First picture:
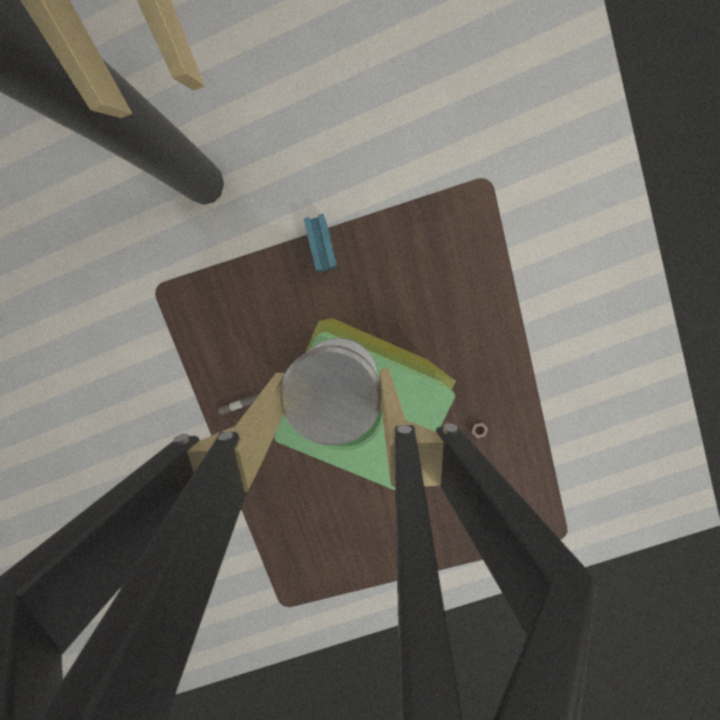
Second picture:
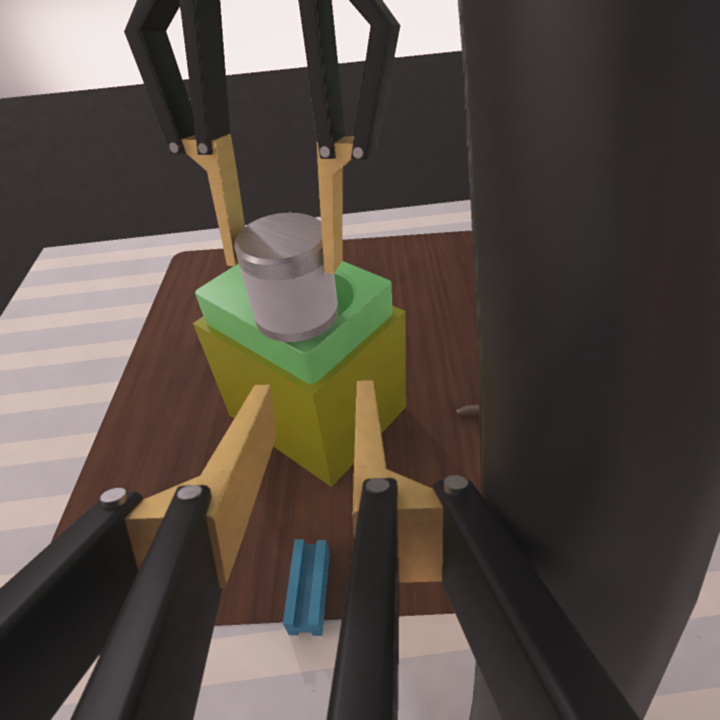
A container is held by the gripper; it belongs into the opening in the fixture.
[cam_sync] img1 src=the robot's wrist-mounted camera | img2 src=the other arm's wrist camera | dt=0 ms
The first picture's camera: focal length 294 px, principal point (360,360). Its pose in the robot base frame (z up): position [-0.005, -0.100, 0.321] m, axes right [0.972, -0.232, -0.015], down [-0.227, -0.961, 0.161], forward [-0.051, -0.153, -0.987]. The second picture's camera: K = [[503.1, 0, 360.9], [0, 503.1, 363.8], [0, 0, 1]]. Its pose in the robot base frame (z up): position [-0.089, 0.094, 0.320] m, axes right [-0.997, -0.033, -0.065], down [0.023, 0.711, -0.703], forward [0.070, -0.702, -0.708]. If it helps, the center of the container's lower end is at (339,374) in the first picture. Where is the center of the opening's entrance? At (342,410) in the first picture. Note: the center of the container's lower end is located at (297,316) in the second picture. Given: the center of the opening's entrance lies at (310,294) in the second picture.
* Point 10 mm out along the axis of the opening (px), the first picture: (341,415)
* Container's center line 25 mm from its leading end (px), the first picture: (336,383)
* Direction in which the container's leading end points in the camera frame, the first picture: [0.01, -0.16, 0.99]
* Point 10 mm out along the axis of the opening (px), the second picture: (308,281)
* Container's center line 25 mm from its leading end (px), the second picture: (290,282)
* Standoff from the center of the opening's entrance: 3 mm
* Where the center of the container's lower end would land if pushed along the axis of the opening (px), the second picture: (298,320)
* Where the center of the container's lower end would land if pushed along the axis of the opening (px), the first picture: (340,373)
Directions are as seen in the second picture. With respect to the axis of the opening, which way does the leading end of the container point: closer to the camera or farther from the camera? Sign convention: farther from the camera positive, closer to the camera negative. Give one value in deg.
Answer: 0
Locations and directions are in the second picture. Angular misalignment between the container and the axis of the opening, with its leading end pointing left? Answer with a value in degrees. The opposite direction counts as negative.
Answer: 0
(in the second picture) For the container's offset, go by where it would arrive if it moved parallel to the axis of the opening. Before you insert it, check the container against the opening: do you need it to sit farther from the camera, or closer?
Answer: Farther
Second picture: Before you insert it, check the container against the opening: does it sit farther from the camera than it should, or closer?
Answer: Closer
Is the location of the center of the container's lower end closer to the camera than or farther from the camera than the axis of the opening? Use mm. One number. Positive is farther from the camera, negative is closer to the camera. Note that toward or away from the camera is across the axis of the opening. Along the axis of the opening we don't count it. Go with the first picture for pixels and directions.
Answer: -24
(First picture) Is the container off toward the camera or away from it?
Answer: toward
